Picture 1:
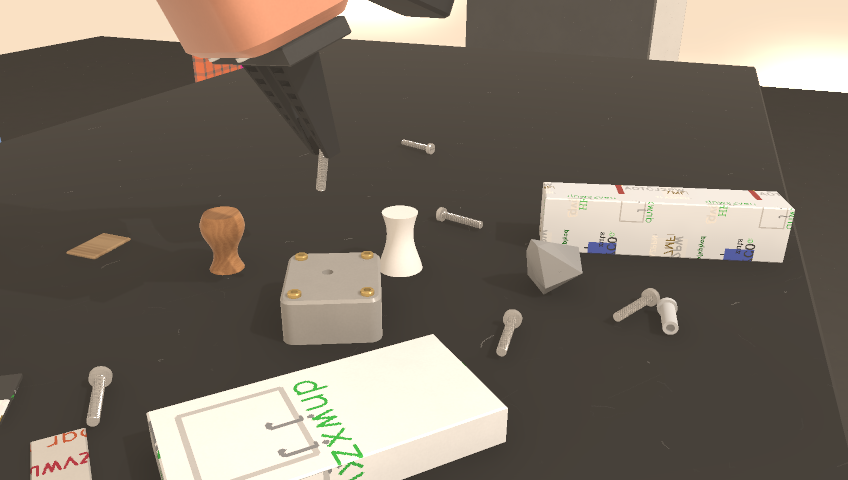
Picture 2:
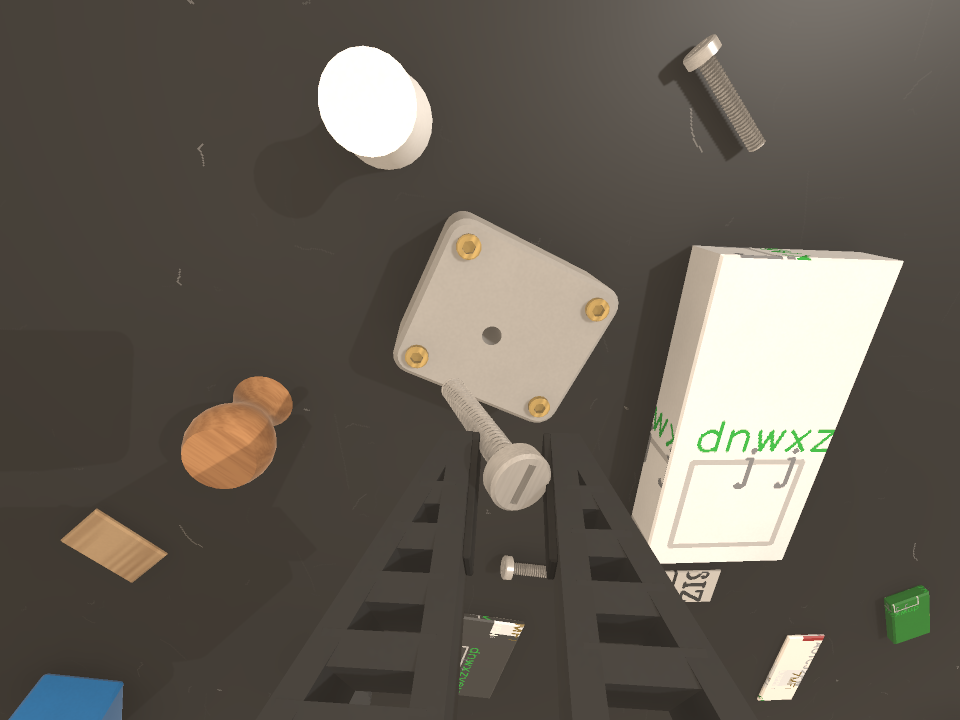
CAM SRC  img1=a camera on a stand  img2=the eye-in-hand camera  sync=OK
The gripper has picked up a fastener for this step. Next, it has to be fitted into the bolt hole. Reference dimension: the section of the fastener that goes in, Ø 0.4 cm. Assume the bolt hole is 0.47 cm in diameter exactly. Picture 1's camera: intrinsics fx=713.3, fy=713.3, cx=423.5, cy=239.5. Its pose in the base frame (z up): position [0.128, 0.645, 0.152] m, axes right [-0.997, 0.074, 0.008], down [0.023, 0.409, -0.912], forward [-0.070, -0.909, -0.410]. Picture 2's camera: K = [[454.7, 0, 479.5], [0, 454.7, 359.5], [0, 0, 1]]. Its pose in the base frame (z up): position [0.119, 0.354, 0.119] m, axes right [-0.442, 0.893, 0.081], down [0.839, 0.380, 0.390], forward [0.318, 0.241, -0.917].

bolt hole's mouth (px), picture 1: (327, 272)
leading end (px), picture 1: (320, 188)
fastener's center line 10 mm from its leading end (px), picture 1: (322, 167)
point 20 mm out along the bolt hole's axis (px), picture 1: (325, 227)
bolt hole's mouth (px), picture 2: (491, 335)
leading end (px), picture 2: (452, 388)
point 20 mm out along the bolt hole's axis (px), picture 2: (502, 370)
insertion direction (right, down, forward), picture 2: [-0.08, -0.39, 0.92]
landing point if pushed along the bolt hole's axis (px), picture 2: (448, 324)
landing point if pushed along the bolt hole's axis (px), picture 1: (324, 261)
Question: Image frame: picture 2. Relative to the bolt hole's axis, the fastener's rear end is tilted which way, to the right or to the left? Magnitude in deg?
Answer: right, 16°
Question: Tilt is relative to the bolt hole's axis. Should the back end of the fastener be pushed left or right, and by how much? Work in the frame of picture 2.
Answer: Left, 16°
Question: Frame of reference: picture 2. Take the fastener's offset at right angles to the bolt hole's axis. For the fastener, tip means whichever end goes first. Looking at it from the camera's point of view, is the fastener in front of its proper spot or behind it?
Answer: front
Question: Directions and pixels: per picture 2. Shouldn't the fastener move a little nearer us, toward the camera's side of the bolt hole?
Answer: No
